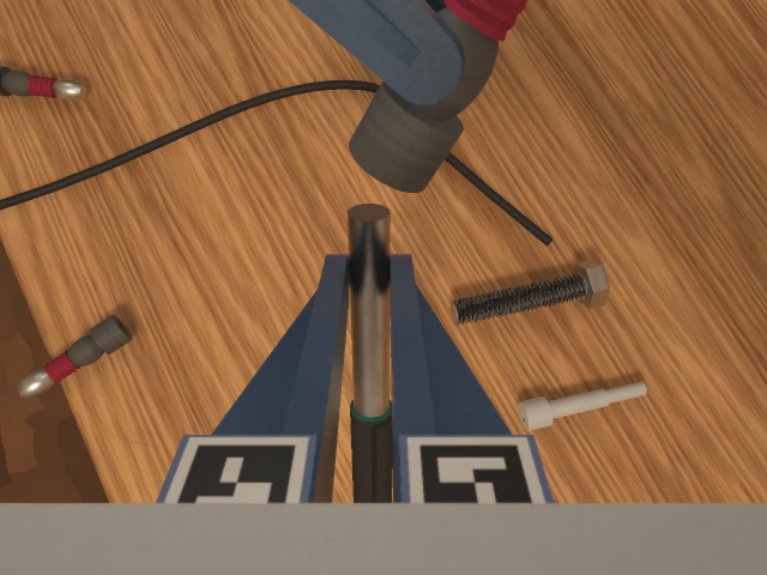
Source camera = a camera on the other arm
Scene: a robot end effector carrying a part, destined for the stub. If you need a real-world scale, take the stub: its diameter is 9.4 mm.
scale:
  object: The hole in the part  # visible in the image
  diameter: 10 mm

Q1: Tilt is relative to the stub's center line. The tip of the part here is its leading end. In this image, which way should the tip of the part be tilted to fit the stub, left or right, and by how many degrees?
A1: Right, 29 degrees

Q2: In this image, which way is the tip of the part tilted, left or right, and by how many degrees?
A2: Left, 29 degrees

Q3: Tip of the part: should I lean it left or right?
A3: Right.

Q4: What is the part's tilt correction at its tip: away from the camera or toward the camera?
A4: The tip needs 7° toward the camera.

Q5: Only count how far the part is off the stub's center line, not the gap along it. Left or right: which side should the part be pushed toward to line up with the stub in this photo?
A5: left

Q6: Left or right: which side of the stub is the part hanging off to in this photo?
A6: right

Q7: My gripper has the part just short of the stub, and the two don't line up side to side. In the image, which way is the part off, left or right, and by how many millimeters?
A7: Right, 4 mm

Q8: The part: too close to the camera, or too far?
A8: Too close

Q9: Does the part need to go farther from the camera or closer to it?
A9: Farther from the camera, by 2 mm.
